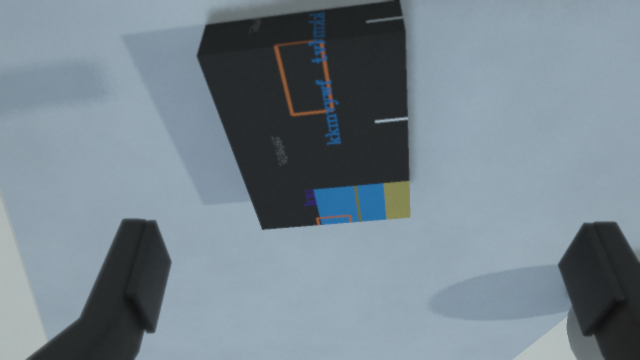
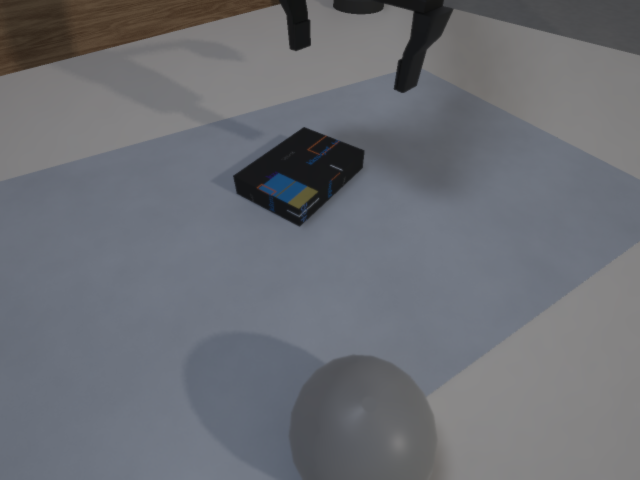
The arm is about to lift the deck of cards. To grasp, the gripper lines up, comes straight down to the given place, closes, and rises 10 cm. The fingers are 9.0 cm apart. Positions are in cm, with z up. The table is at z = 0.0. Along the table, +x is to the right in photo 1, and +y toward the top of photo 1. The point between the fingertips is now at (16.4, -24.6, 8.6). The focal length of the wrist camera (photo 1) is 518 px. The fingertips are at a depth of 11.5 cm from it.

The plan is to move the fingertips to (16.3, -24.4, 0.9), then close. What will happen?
A finger hits the deck of cards on the way in.
